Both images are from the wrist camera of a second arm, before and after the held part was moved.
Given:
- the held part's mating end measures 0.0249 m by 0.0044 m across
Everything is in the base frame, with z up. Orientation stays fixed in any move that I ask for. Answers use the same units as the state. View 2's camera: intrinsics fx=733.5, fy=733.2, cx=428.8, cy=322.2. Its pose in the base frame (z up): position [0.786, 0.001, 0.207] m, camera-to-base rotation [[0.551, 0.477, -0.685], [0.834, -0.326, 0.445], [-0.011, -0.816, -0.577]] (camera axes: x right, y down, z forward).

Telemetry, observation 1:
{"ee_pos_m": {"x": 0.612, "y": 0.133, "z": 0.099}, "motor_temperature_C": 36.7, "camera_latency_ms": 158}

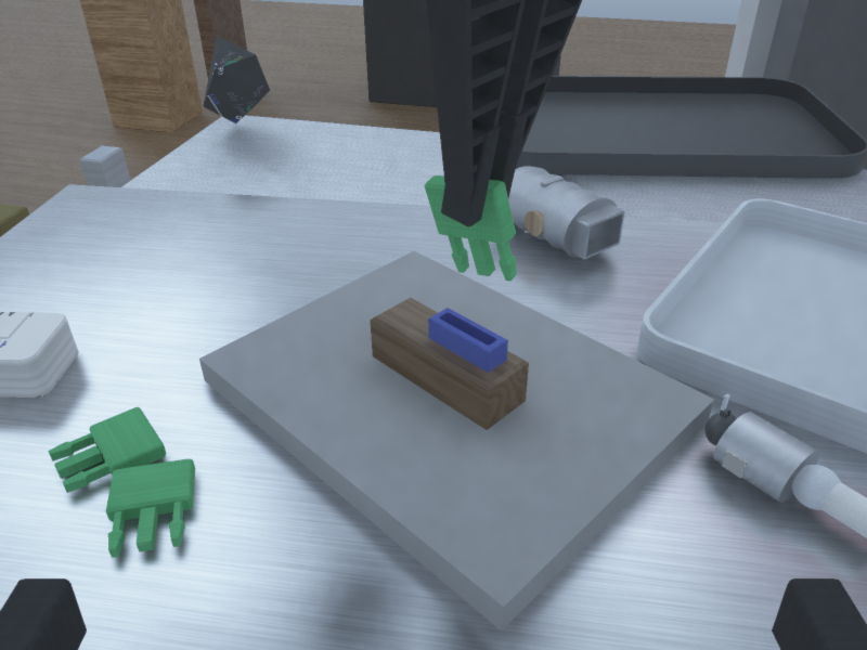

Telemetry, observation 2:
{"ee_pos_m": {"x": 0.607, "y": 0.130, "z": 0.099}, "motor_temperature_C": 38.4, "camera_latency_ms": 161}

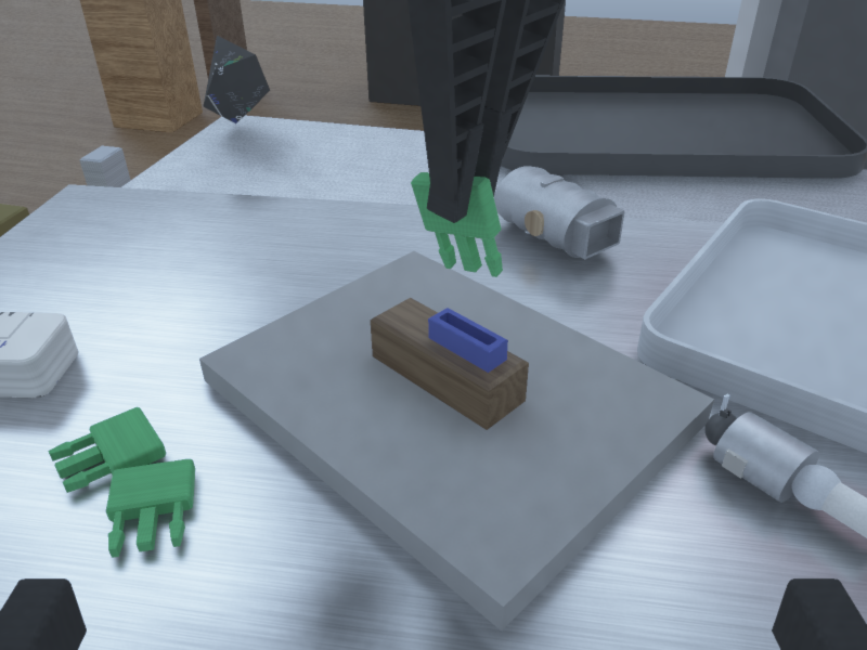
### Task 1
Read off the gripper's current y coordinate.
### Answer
0.130
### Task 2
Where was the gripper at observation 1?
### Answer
{"x": 0.612, "y": 0.133, "z": 0.099}
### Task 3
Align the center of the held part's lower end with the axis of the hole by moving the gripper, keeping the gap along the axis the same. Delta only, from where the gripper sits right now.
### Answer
{"x": -0.003, "y": 0.000, "z": 0.000}
